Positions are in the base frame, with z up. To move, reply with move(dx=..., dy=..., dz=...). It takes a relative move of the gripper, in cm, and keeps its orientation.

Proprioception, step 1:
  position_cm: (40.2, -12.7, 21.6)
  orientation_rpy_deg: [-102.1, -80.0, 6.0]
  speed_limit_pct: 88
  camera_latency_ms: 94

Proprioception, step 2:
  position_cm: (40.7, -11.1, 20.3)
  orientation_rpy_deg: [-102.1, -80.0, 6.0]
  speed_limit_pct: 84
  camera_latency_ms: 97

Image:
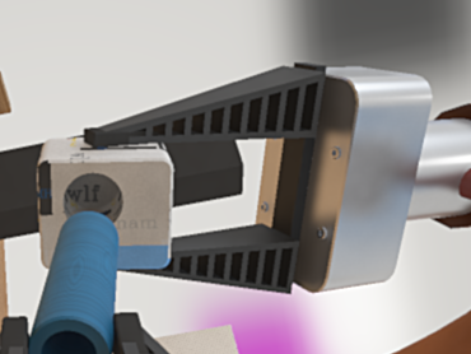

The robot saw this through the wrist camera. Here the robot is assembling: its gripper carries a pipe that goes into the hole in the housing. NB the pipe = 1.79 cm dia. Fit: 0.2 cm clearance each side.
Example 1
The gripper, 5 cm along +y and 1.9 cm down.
move(dx=0.0, dy=5.0, dz=-1.9)

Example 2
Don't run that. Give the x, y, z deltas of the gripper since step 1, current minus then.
(0.5, 1.6, -1.3)
